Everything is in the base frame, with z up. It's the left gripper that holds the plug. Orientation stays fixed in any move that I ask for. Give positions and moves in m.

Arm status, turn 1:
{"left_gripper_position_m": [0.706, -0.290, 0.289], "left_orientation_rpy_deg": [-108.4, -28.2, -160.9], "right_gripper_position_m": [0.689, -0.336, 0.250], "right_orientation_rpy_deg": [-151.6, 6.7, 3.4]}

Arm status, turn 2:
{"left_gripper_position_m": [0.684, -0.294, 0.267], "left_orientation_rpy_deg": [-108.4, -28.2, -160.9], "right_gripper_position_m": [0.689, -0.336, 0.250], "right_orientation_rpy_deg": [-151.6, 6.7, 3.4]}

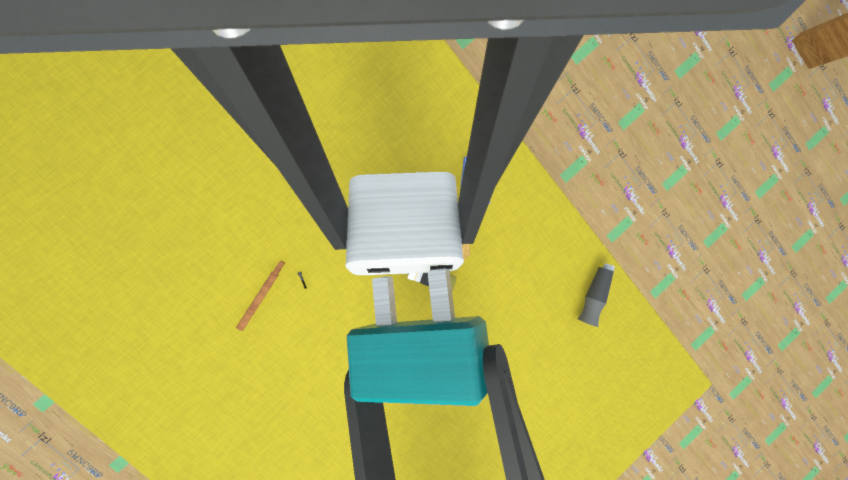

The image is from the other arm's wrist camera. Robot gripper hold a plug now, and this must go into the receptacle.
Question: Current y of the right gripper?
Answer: -0.336
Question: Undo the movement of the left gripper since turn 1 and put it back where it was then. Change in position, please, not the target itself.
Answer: [0.022, 0.004, 0.022]
